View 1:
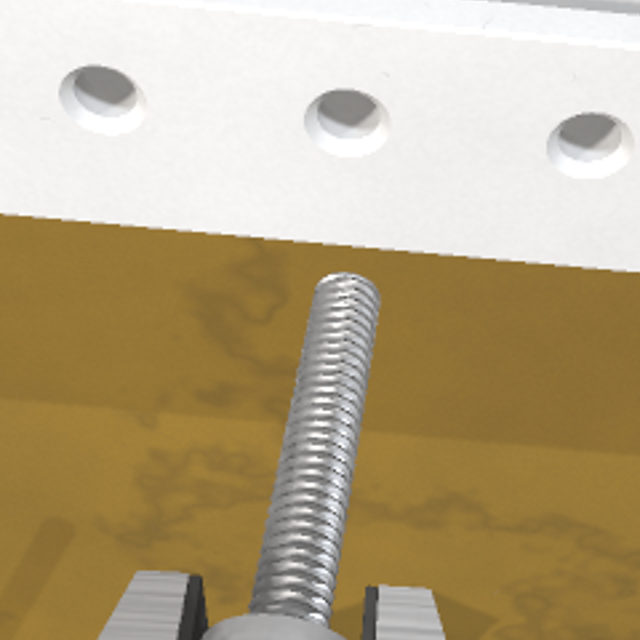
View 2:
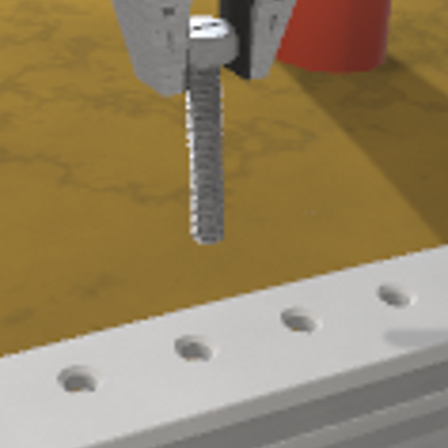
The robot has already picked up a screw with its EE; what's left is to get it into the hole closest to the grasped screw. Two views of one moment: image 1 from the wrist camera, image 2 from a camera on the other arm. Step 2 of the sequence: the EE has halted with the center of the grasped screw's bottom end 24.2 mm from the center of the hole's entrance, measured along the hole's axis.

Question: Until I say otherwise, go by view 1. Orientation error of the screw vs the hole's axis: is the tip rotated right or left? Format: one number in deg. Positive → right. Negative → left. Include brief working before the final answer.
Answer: Tip at [347, 294]
30 mm back along its center line: [294, 586]
If it were straight, that would be at [317, 599]
The difference has a component of 24.2 px left
At about 13.86 px/mm, that's 24.2 / 13.86 = 1.7 mm
Its back end leans asin(1.7 / 30) = 3° that way, so its tip points right
=> +3

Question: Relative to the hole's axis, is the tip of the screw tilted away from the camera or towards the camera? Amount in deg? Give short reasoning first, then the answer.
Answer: If it were straight, the screw would be seen about 48° from end-on
It's seen about 45° from end-on
Its back end leans 48 - 45 = 3° towards the camera, so its tip points away from the camera
=> 3° away

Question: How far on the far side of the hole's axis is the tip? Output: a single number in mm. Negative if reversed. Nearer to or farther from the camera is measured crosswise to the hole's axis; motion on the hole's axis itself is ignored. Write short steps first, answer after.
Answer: View 1: tip at [347, 294], hole at [347, 123]
View 2: tip at [208, 236], hole at [196, 347]
Let g be the gap along the axis, d the offset away from view 1's camera, and s the offset to the right in view 1
s ≈ 1.7 mm
In view 1 it looks 14.7 mm out along the axis: 0.65 g + 0.76 d - 0.01 s = 14.7
In view 2 it looks 20.5 mm out along the axis: 0.8 g - 0.52 d + 0.3 s = 20.5
Solving: g = 24.1 mm, d = -1.3 mm
=> -1.3

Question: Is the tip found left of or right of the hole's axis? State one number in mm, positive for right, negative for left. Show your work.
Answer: Tip at [347, 294], hole at [347, 123]
Gap along the axis ≈ 24.2 mm
Pushed straight in, it lands at [365, 114]
Its miss has a component of 16.8 px right
Scale that way ≈ 10.05 px/mm
Offset = 16.8 / 10.05 = 1.7 mm
=> +1.7
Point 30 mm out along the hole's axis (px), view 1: [322, 353]
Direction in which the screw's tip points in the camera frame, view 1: [0.11, -0.71, 0.69]
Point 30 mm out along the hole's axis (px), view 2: [205, 214]
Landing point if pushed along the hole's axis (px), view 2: [200, 342]

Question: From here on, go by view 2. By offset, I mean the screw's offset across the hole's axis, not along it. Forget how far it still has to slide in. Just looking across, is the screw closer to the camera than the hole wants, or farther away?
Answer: farther away

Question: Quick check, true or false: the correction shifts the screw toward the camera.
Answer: True
